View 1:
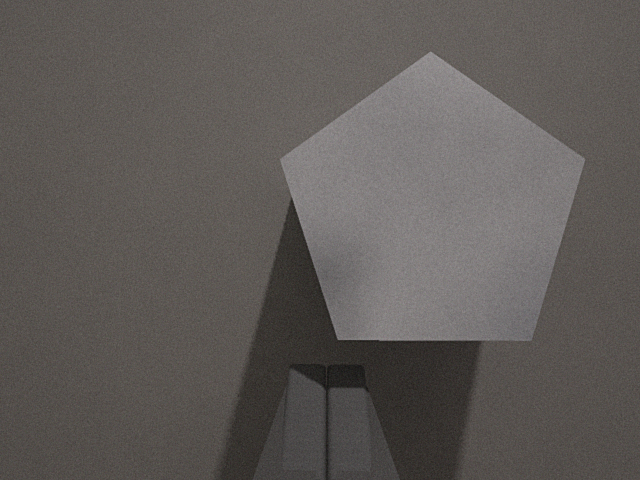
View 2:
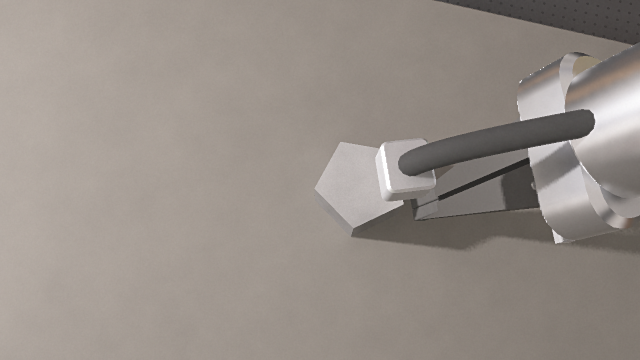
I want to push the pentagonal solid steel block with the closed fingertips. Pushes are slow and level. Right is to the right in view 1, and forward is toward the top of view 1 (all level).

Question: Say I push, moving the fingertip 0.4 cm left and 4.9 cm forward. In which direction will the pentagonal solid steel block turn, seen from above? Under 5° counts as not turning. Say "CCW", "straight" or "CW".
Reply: CW
